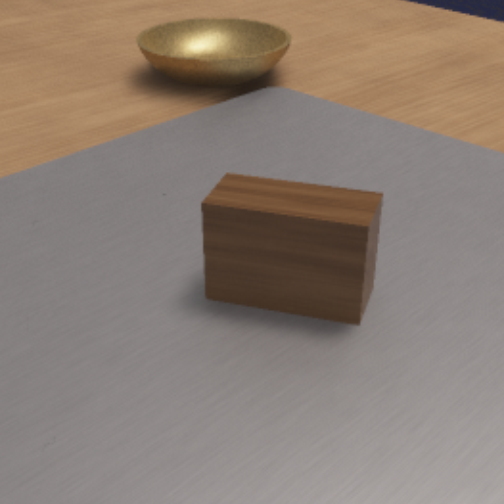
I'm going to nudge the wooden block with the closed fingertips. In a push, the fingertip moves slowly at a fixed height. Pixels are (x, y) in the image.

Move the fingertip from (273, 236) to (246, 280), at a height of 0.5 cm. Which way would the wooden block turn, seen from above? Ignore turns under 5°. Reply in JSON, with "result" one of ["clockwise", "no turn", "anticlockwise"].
{"result": "anticlockwise"}

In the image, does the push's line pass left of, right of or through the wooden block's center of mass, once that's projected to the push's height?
Left of it

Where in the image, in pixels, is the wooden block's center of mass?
(291, 247)

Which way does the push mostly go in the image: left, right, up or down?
down
